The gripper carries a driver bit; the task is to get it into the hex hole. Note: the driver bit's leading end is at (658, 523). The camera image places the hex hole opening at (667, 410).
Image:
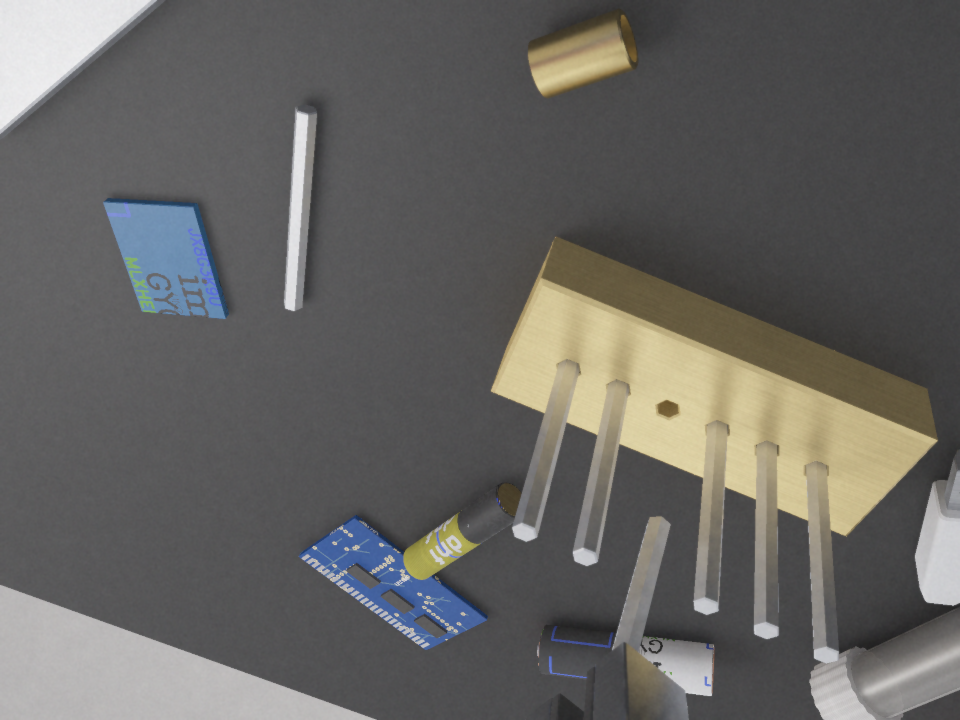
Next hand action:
Swing the driver bit's tail end 5.4° right and 3.6° farther from the camera, pivoting on its leading end. Turn it 19.6° counterclockwise, as seen from its tail end. Shift the driver bit 1.1 mm left and 4.3 mm closer to the camera. Then push it straight in.
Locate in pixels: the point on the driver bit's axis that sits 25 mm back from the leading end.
(632, 622)
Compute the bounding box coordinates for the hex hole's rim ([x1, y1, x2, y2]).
[657, 401, 678, 418]
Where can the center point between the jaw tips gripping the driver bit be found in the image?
(603, 705)
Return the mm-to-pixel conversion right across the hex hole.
4.8
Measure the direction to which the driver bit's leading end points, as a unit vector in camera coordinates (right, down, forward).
[0.33, -0.54, 0.77]
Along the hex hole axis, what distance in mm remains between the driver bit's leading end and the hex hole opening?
28.9 mm
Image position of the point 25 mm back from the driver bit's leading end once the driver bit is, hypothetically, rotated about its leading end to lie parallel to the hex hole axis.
(645, 630)
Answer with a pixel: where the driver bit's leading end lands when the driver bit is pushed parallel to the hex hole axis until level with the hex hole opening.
(671, 425)
